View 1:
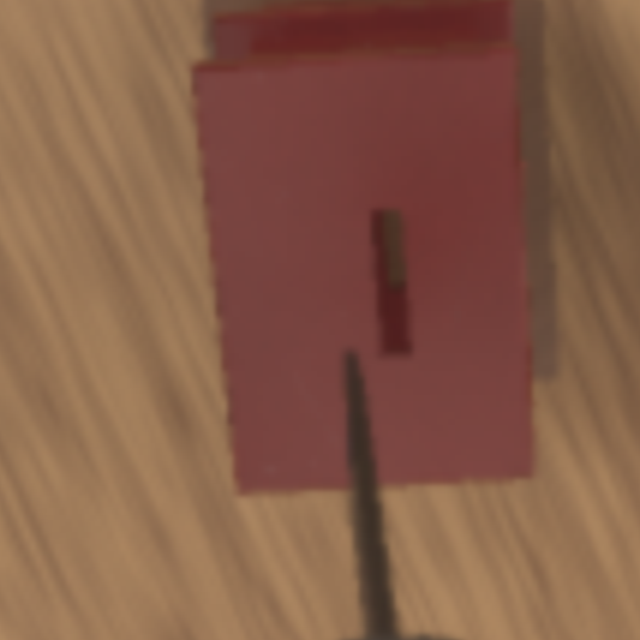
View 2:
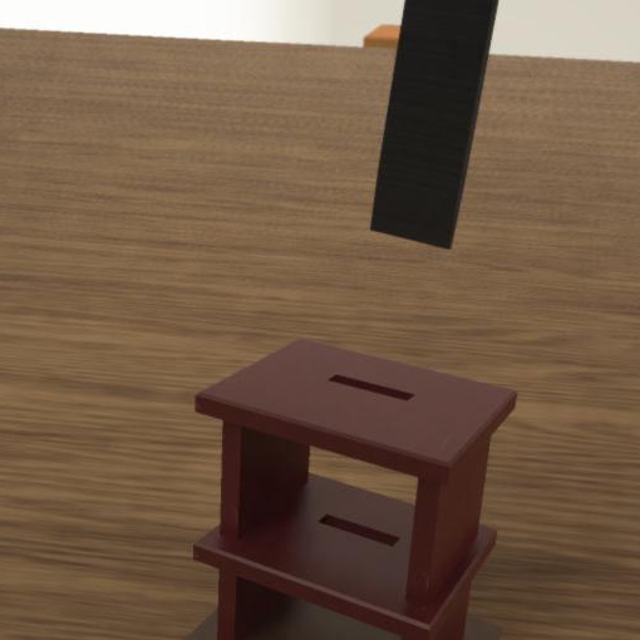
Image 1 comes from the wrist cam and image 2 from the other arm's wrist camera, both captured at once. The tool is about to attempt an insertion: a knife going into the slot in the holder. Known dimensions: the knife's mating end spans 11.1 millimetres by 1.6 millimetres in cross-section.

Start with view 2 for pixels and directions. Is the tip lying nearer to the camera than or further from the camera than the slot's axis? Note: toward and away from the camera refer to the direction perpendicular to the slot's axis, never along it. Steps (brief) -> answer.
View 2: tip at (409, 239), slot at (370, 387)
View 1: tip at (353, 417), slot at (391, 284)
Let g be the gap along the axis, d the offset away from view 2's camera, and s the offset to the right in view 2
s ≈ 3.4 mm
In view 2 it looks 18.8 mm out along the axis: 0.92 g + 0.38 d - 0.01 s = 18.8
In view 1 it looks -1.8 mm across the axis (right is positive): 0.83 d + 0.56 s = -1.8
Solving: g = 22.3 mm, d = -4.5 mm
So: nearer
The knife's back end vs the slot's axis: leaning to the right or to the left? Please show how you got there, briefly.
Tip at (409, 239)
20 mm back along its center line: (438, 74)
If it were straight, that would be at (425, 72)
The difference has a component of 13.0 px to the right
At about 8.49 px/mm, that's 13.0 / 8.49 = 1.5 mm
Its back end leans asin(1.5 / 20) = 4° that way, so its tip points to the left
So: right
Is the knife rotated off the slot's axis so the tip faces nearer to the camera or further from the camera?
nearer
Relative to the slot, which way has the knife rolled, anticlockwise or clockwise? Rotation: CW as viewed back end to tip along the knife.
clockwise
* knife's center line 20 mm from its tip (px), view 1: (364, 506)
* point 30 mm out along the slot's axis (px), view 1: (379, 382)
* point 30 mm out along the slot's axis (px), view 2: (389, 169)
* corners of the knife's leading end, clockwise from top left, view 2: (369, 230), (372, 229), (451, 249), (448, 249)
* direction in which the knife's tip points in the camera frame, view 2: [-0.16, 0.95, 0.28]
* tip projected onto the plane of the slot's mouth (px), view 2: (394, 402)
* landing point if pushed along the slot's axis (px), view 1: (363, 343)
